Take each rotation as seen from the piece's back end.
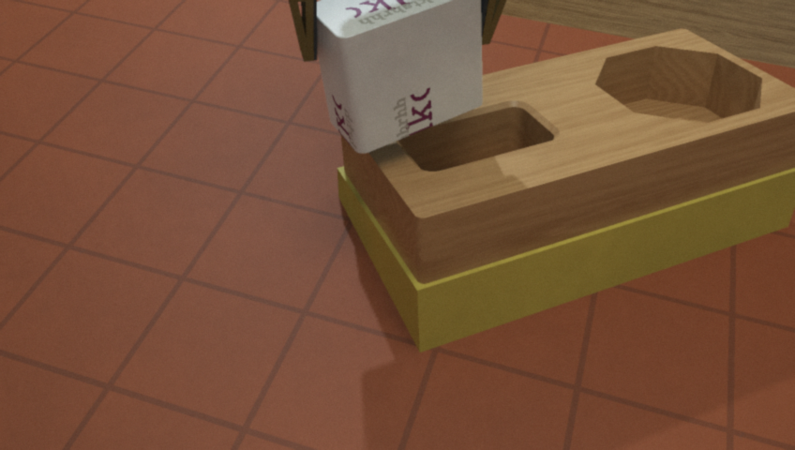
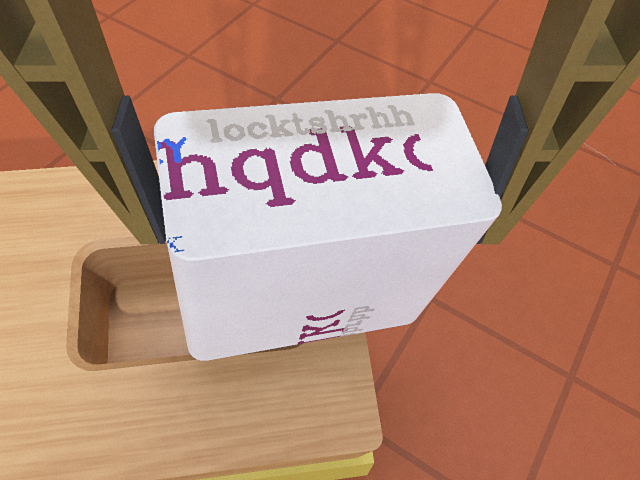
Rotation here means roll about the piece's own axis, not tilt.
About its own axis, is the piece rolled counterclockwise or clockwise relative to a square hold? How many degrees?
13° counterclockwise
